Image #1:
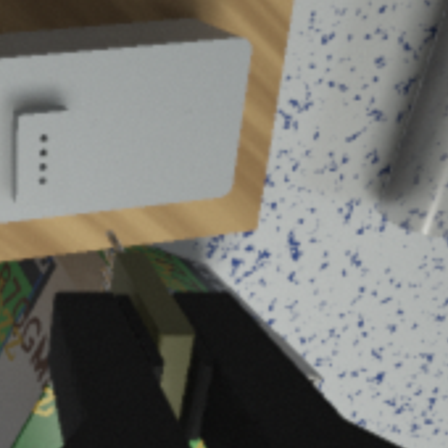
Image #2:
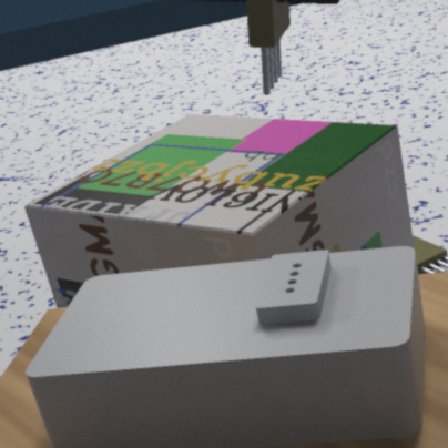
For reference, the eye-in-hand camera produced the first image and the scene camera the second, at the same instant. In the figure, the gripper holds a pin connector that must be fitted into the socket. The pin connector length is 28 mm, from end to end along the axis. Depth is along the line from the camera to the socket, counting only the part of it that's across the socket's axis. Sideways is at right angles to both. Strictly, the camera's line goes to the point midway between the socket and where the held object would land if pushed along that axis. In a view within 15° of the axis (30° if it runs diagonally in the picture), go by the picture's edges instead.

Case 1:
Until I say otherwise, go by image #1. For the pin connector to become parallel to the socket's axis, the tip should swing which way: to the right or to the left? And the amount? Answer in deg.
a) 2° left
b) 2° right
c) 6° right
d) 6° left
d

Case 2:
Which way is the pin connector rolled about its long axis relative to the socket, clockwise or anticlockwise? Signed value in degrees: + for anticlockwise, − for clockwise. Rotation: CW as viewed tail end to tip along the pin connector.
-3

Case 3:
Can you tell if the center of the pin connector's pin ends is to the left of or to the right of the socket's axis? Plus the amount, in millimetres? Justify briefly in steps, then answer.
Tip at (106, 260), socket at (43, 159)
Gap along the axis ≈ 39.6 mm
Pushed straight in, it lands at (29, 163)
Its miss has a component of 12.8 px to the left
Scale that way ≈ 4.48 px/mm
Offset = 12.8 / 4.48 = 2.9 mm
Answer: Left, 2.9 mm

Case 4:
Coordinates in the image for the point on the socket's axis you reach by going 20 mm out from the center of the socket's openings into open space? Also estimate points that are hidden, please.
(78, 201)

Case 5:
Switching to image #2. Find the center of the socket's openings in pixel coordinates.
(293, 277)

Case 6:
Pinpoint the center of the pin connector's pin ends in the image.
(272, 84)

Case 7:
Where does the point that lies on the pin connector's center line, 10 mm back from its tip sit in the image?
(270, 30)

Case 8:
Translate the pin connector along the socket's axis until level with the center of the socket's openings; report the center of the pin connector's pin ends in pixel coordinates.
(309, 274)
